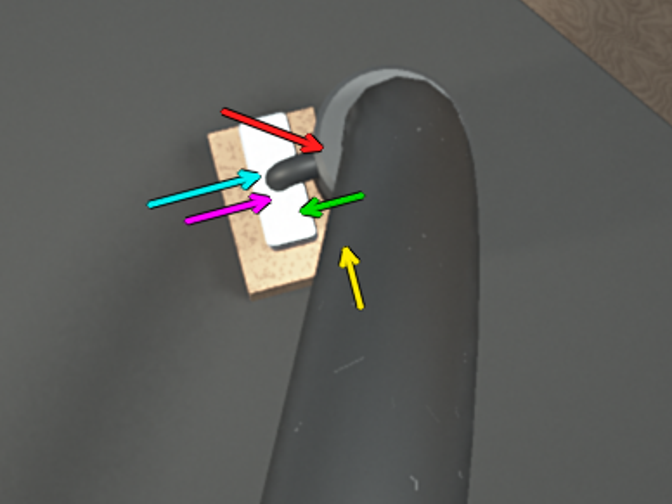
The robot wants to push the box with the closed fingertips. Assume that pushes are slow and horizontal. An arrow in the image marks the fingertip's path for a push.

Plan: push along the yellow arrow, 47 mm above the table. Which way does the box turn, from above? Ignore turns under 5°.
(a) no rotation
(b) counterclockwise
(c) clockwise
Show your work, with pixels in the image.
The push goes from (360, 306) to (345, 249).
In the image, it goes mostly up.
The center of mass is at (280, 208).
The push's line passes right of the center of mass.
Pushing up, right of the center of mass, turns it counterclockwise.
Answer: b
